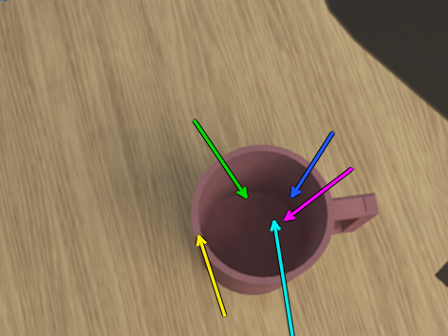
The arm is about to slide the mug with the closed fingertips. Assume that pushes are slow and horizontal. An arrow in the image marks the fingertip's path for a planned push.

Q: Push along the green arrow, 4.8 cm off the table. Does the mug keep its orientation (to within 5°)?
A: Yes.
